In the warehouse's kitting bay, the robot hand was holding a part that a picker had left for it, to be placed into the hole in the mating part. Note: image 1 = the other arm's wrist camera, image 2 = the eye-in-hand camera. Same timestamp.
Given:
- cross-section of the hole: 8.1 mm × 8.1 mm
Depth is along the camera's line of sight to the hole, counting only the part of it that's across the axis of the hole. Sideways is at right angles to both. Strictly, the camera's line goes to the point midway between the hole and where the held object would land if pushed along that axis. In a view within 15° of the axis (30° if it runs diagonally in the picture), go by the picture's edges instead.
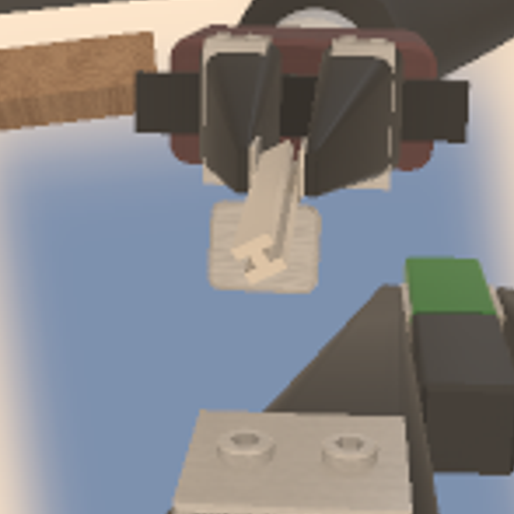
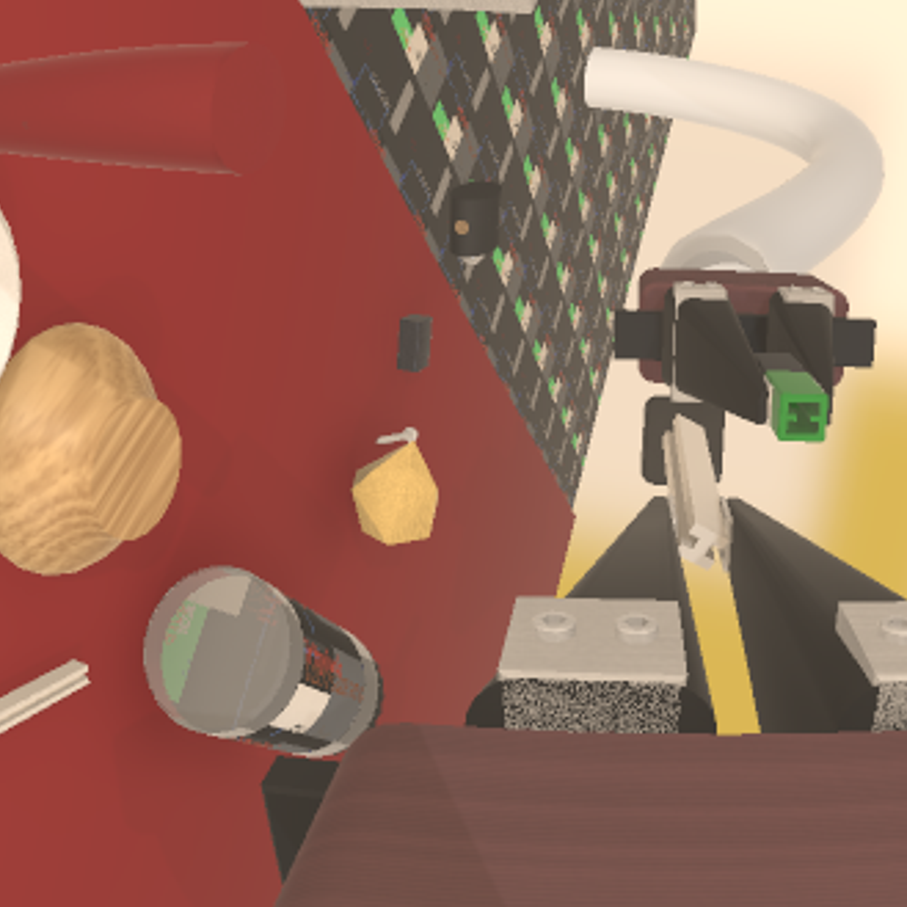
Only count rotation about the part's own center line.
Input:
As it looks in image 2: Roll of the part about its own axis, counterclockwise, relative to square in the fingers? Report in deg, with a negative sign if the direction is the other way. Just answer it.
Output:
-28
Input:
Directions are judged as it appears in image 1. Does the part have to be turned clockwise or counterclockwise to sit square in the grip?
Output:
clockwise
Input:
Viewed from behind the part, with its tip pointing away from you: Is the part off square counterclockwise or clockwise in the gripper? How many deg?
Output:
28° clockwise
